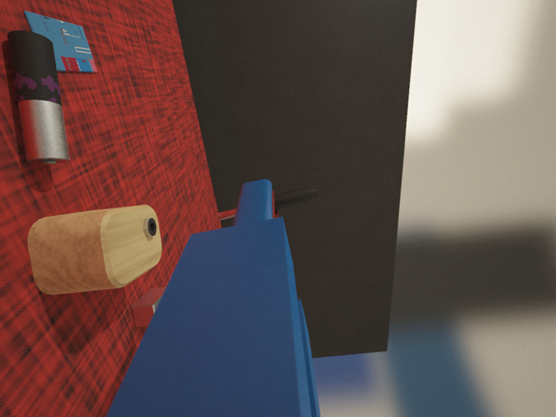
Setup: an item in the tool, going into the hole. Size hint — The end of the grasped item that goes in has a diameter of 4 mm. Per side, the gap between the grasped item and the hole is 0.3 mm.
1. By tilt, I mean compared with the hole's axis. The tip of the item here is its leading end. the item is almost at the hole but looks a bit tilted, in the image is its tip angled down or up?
its tip is angled down.
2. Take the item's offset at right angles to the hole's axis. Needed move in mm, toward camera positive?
3 mm
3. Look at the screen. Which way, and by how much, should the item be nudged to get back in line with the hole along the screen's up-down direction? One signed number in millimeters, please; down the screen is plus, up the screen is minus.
+2 mm
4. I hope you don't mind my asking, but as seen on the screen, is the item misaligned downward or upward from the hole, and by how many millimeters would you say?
Upward, 2 mm
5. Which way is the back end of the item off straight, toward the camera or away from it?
Toward the camera, by 3°.
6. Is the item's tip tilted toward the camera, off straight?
No.
